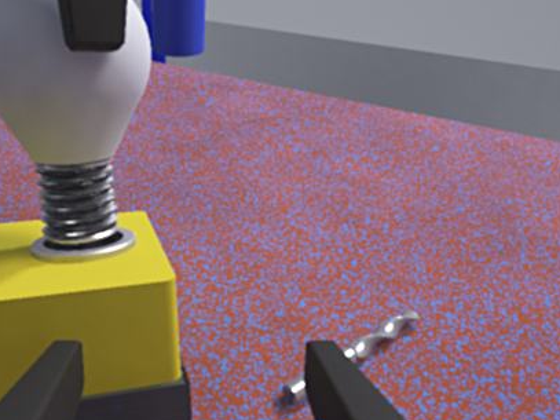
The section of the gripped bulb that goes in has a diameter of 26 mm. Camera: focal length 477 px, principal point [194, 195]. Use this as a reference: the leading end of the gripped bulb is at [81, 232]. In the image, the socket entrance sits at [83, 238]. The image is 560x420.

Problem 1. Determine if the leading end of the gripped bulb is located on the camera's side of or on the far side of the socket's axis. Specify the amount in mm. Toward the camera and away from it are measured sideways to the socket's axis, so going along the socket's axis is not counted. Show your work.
Leading end at [81, 232], socket at [83, 238]
Gap along the axis ≈ 2.2 mm
Pushed straight in, it lands at [82, 238]
Its miss has a component of 0.9 px away from the camera
Scale that way ≈ 0.76 px/mm
Offset = 0.9 / 0.76 = 1.2 mm
Answer: far side, 1.2 mm

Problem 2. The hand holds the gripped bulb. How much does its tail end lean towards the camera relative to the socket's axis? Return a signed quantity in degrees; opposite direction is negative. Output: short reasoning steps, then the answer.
If it were straight, the gripped bulb would be seen about 76° from end-on
It's seen about 72° from end-on
Its tail end leans 76 - 72 = 4° towards the camera, so its leading end points away from the camera
Answer: +4
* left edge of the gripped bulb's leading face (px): [45, 236]
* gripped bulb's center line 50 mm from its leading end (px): [66, 81]
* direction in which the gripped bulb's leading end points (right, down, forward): [0.03, 0.97, 0.26]
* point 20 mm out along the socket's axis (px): [78, 180]
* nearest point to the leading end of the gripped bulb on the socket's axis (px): [83, 232]
